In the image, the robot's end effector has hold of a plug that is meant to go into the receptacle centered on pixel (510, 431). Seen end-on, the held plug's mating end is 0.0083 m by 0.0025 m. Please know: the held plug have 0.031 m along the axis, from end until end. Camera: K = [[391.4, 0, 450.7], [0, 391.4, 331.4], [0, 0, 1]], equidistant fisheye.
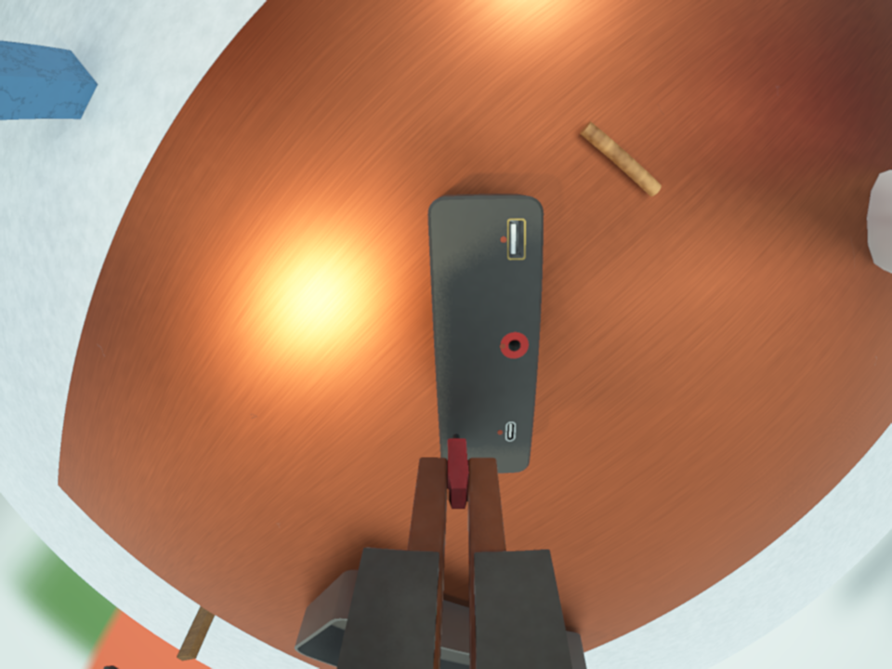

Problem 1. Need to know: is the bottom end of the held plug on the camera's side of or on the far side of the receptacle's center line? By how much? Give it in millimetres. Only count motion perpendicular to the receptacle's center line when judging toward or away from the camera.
Far side, 0.5 mm

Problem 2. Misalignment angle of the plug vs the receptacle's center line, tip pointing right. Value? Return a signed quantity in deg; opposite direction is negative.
-2

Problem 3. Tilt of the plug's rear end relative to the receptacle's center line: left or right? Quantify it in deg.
Right, 2°

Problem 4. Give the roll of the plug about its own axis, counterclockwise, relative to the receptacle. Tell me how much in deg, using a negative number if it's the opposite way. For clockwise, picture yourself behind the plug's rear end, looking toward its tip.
-2

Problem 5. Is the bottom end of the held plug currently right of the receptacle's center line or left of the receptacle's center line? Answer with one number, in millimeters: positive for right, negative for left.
-21.6

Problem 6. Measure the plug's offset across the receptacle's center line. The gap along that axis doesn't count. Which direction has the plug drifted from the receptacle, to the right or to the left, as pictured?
It has drifted to the left.
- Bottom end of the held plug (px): (456, 441)
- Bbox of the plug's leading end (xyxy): [453, 433, 459, 449]
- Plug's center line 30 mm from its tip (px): (458, 496)
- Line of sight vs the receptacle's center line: 37°
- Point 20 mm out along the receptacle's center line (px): (516, 464)
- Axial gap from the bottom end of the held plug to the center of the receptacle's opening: 2.7 mm
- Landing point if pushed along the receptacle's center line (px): (456, 437)
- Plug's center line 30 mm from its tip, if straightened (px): (455, 495)
